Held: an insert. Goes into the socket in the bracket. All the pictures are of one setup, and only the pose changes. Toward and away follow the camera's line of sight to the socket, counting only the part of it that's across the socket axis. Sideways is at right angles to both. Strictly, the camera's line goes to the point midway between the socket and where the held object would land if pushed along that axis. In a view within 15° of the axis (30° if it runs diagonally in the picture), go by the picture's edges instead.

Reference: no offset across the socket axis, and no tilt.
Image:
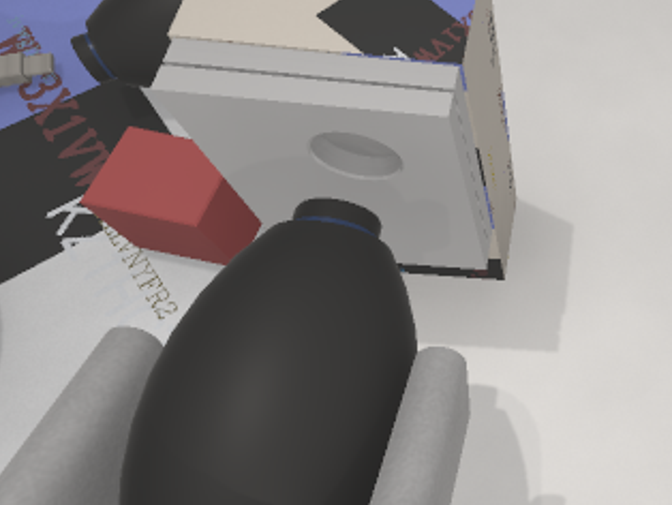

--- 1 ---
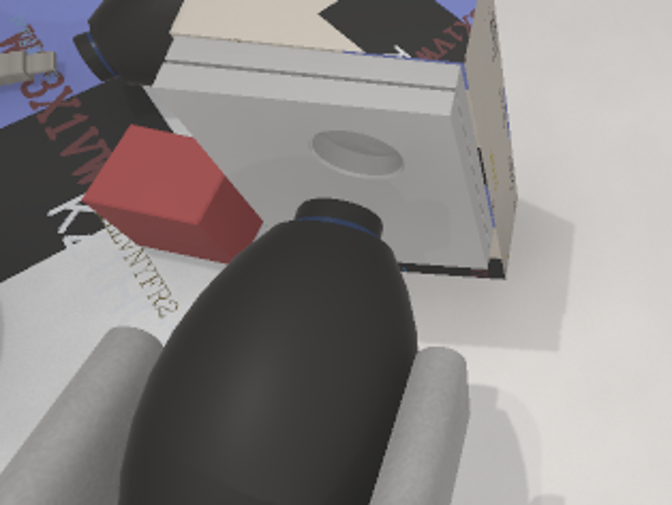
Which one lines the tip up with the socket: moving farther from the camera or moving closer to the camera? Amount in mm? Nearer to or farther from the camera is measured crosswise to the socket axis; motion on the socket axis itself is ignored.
0.1 mm closer
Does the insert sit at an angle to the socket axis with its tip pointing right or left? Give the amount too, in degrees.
0°
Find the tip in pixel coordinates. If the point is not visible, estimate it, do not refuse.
(341, 216)
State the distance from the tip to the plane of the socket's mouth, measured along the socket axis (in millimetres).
13.4

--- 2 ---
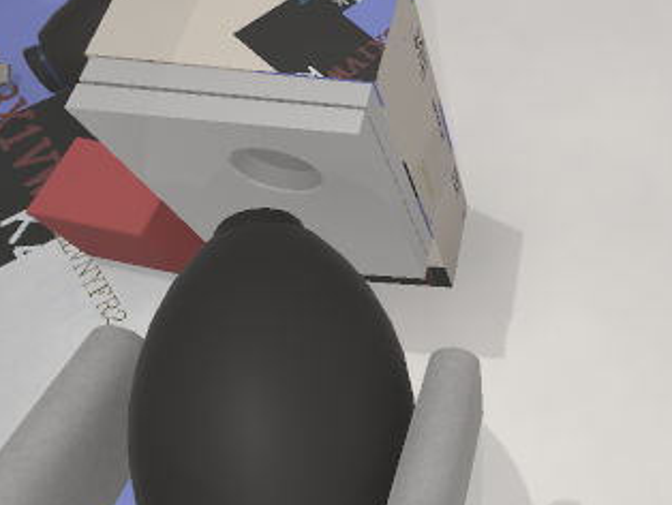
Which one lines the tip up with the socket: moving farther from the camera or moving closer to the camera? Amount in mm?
2.3 mm farther
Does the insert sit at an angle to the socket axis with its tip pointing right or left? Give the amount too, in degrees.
17° left
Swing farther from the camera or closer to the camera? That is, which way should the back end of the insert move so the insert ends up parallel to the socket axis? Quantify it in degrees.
18° farther
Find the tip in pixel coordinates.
(259, 232)
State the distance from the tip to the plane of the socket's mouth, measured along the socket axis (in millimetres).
14.4

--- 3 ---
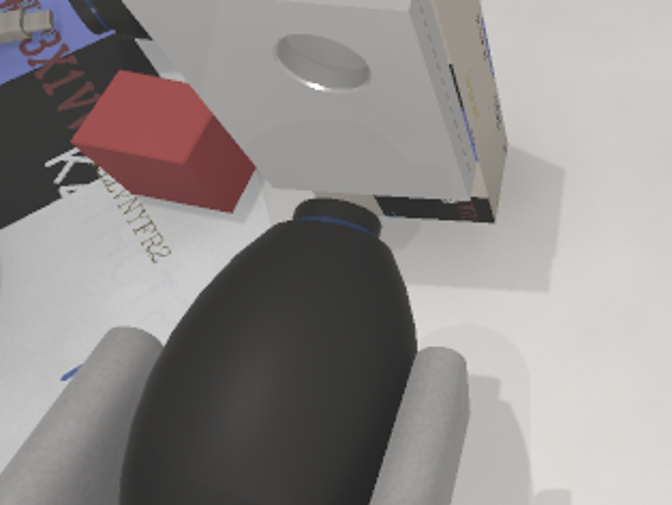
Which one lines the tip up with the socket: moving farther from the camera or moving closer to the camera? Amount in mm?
5.0 mm closer
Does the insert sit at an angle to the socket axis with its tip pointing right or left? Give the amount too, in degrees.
0°
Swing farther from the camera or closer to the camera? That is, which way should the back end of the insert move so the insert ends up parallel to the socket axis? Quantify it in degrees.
0°
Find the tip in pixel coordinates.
(339, 216)
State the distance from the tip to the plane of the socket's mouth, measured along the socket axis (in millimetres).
28.5

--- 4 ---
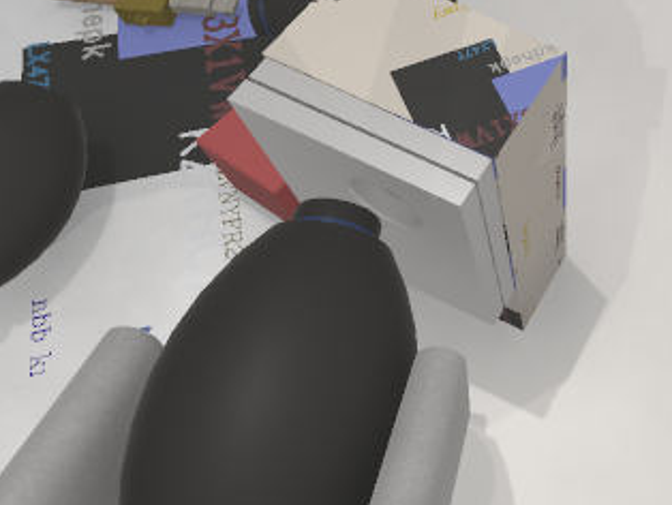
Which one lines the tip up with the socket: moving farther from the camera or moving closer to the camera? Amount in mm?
9.8 mm farther
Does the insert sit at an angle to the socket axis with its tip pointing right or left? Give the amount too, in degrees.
19° left
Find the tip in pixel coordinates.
(339, 216)
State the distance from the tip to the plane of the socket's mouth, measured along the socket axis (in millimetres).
9.6

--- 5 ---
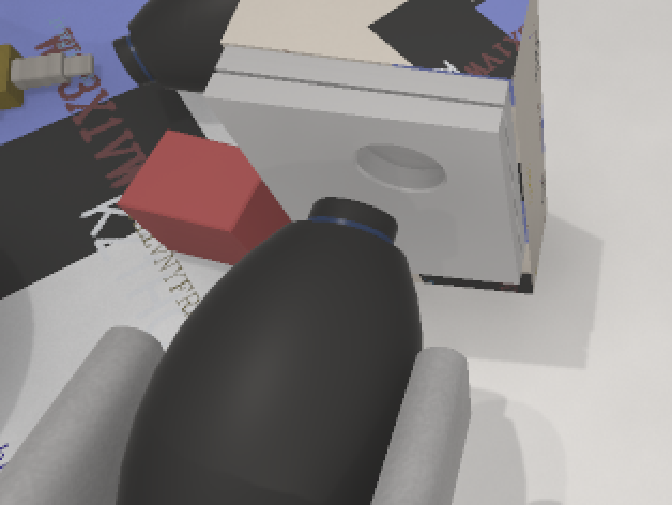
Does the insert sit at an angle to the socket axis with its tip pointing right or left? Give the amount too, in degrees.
2° right
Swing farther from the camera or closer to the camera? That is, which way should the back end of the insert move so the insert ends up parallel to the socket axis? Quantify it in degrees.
6° closer
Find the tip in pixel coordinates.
(357, 214)
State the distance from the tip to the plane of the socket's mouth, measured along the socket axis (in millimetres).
11.3

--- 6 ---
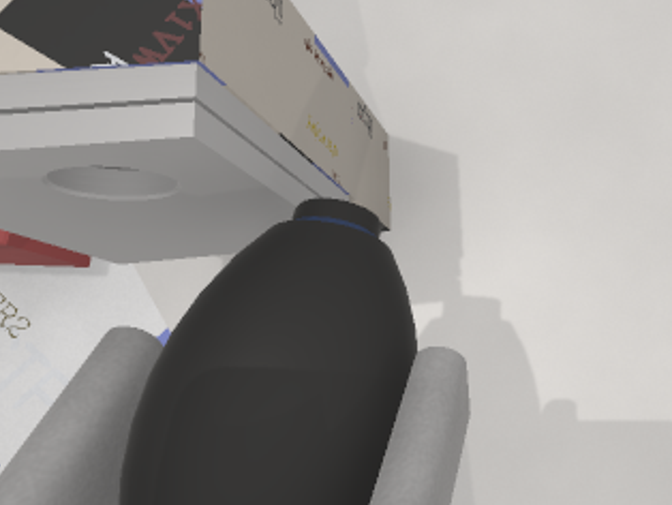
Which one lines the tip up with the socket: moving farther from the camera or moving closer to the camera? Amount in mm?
3.7 mm closer
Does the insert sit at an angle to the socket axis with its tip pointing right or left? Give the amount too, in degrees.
14° right
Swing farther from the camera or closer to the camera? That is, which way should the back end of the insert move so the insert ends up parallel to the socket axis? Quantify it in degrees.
7° farther
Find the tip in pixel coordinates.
(339, 216)
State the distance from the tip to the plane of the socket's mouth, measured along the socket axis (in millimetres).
3.8
